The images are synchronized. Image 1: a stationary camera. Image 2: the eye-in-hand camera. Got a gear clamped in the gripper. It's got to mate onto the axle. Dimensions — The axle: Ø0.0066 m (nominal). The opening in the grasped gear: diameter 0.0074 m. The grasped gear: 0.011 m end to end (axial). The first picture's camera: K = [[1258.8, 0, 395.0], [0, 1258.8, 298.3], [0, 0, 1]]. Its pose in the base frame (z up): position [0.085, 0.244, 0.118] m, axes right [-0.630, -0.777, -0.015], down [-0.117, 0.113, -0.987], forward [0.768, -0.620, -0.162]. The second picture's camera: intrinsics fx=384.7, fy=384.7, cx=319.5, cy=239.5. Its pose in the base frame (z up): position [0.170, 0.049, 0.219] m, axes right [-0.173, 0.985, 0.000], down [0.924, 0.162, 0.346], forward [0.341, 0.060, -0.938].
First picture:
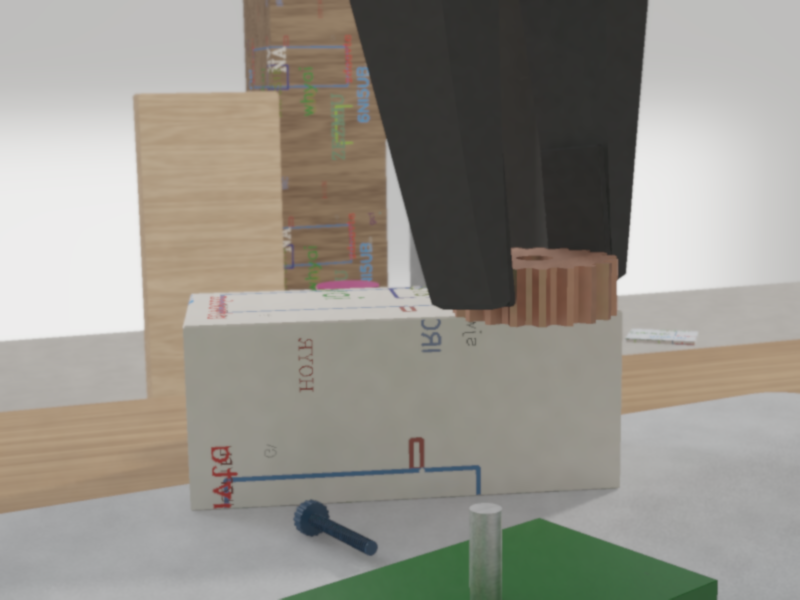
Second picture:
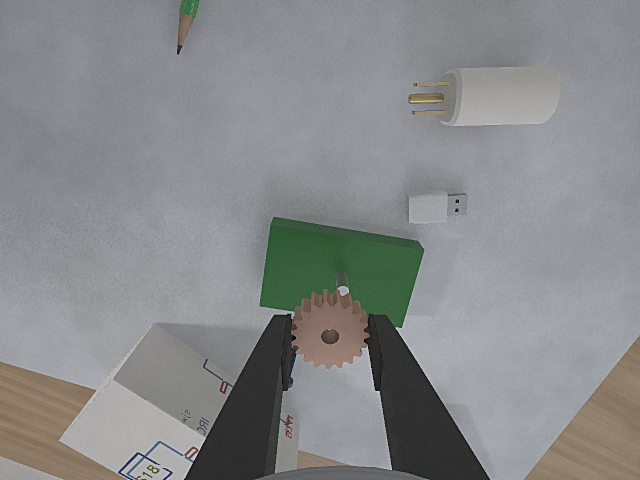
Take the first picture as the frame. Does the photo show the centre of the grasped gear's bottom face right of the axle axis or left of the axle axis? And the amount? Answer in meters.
right, 0.010 m
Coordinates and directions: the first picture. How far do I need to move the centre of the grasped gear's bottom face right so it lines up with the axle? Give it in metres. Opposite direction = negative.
-0.010
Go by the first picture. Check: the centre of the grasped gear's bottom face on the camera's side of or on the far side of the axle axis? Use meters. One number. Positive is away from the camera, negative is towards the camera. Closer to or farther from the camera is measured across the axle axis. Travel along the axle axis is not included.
+0.003
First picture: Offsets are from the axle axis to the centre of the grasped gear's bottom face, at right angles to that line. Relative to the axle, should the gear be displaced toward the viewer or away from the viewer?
Toward the viewer
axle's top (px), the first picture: (485, 508)
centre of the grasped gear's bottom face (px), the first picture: (534, 312)
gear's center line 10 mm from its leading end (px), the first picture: (534, 262)
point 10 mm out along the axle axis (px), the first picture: (485, 460)
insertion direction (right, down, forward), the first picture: [0.01, 0.99, 0.16]
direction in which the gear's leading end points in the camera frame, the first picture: [0.01, 0.99, 0.16]
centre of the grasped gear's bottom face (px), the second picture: (329, 322)
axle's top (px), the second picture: (342, 291)
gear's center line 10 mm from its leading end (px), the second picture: (330, 335)
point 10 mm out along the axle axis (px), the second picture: (344, 300)
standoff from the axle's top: 0.039 m
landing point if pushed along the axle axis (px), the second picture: (327, 281)
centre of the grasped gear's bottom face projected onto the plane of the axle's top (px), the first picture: (533, 504)
